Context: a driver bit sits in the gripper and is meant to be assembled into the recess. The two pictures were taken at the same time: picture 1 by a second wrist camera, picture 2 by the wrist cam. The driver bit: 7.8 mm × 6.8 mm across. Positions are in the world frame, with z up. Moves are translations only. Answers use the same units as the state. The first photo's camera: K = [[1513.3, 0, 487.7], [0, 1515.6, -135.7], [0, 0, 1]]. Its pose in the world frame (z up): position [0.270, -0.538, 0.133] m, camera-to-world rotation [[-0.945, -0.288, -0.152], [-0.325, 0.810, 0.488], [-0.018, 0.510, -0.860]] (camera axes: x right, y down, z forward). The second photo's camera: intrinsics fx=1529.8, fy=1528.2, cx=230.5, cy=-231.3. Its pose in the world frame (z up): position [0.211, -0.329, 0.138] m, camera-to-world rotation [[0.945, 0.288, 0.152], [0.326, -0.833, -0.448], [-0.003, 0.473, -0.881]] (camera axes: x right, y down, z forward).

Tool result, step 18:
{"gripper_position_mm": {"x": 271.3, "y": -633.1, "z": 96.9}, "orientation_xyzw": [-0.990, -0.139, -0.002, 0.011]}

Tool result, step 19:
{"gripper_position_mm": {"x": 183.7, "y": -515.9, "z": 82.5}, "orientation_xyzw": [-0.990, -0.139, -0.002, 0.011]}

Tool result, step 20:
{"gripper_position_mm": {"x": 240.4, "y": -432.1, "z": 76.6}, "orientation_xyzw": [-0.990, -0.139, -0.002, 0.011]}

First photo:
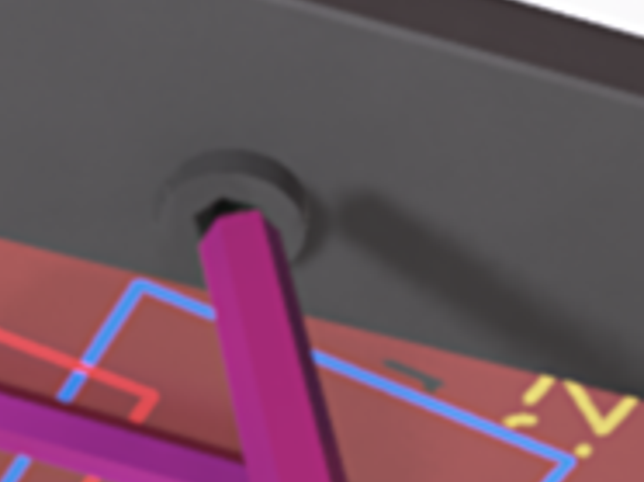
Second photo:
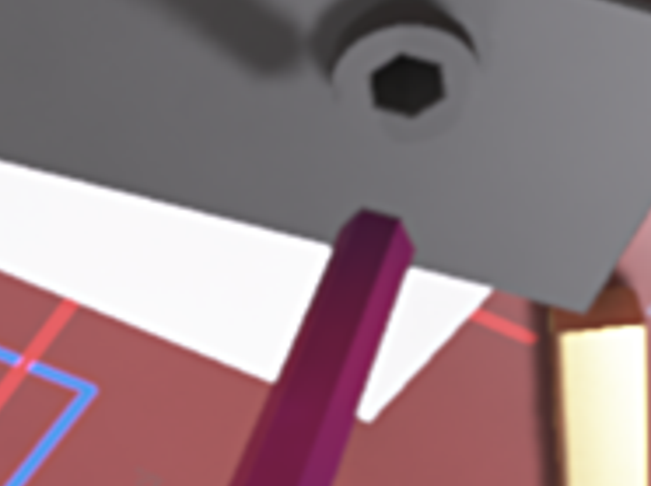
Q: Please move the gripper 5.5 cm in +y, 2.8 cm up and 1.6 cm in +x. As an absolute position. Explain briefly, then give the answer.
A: Now at {"x": 240.4, "y": -432.1, "z": 76.6}
Move by {"x": 16.0, "y": 55.0, "z": 28.0}
x: 240.4 + 16.0 = 256.4
y: -432.1 + 55.0 = -377.1
z: 76.6 + 28.0 = 104.6
Final answer: {"x": 256.4, "y": -377.1, "z": 104.6}
